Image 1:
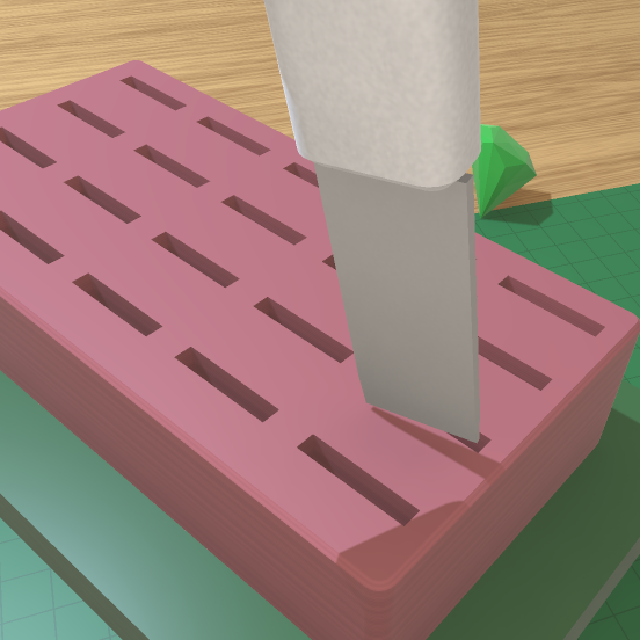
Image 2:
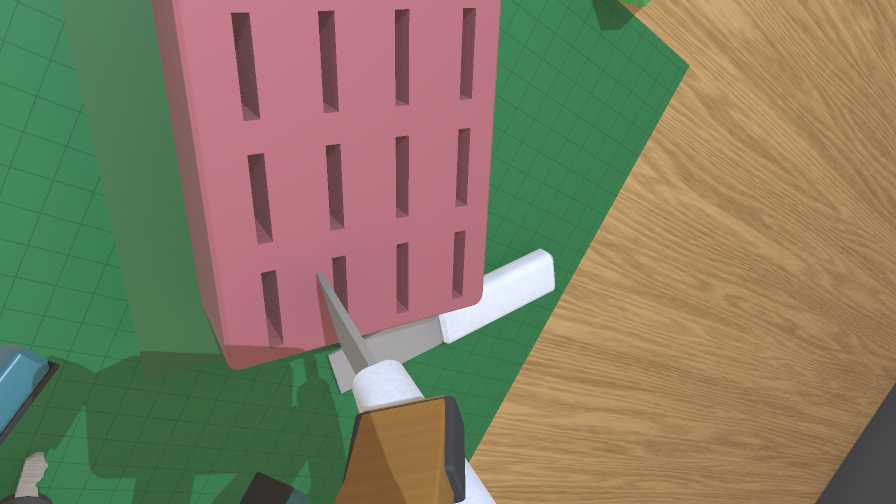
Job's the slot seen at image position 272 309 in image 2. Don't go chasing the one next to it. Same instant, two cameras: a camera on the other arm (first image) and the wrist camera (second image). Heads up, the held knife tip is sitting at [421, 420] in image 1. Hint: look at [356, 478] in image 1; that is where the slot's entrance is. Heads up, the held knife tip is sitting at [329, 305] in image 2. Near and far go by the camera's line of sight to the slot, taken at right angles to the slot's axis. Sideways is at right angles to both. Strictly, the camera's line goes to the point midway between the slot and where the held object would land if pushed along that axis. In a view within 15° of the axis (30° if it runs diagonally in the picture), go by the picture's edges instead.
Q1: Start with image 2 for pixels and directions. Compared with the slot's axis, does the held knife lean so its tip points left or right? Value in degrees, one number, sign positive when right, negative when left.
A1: 4

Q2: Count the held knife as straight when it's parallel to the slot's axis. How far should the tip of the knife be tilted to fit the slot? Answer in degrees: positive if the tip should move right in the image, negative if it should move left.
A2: -4°

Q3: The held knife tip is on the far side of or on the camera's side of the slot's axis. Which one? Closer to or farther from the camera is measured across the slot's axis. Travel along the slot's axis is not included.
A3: far side

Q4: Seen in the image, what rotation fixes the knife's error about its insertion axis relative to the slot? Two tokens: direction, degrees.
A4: clockwise 11

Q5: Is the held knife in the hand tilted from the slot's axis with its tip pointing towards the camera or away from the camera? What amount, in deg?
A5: 7° away

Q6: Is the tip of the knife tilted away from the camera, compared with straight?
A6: Yes
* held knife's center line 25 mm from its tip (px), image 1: [408, 321]
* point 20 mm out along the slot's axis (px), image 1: [356, 401]
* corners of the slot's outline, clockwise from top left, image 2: [260, 272], [275, 269], [283, 344], [269, 348]
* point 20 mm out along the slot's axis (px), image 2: [293, 344]
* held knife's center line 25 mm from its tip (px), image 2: [350, 343]
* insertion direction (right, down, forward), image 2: [-0.50, -0.40, 0.77]
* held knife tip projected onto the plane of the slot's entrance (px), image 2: [325, 301]
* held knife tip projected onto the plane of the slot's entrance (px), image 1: [420, 429]

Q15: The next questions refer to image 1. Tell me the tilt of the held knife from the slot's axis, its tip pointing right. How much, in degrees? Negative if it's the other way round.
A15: 8
